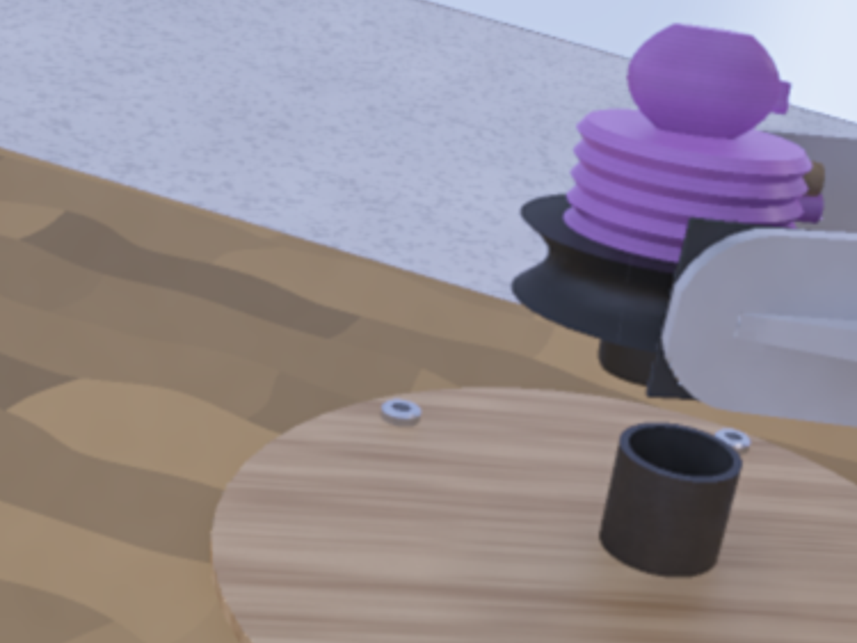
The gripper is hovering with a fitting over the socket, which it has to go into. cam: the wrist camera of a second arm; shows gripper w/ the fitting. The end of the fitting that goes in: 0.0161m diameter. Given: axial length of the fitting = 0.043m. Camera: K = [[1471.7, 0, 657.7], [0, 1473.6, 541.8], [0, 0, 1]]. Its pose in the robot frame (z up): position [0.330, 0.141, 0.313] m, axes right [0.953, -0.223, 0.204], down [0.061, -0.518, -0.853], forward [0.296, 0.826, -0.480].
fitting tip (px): [656, 370]
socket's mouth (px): [681, 450]
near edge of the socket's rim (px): [676, 474]
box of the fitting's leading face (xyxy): [599, 351, 712, 391]
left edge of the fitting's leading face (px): [599, 360]
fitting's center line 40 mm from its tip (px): [708, 57]
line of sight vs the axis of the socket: 65 degrees
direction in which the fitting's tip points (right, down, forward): [-0.16, 0.90, 0.41]
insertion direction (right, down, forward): [-0.20, 0.85, 0.48]
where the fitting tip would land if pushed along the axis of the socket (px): [626, 505]

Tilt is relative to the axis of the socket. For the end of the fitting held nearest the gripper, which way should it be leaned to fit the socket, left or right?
right

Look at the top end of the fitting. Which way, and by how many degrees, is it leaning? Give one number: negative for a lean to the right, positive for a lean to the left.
+3°

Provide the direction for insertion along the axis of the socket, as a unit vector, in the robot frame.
[0.00, 0.00, -1.00]

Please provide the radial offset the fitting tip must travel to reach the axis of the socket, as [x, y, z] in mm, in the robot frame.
[12.6, 18.3, 0.0]

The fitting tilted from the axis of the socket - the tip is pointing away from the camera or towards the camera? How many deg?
towards, 4 degrees

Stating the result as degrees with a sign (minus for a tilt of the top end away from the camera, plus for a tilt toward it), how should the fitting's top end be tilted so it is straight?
+4°

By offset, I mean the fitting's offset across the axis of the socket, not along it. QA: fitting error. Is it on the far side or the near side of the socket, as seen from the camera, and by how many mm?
Near side, 21.4 mm

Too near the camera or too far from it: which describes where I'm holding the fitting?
Too near the camera.

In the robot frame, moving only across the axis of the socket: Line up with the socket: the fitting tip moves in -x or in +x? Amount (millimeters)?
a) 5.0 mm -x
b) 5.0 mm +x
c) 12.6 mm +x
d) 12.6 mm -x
c

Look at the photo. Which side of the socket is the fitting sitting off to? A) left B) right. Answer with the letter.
A

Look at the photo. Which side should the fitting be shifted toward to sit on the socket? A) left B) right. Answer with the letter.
B
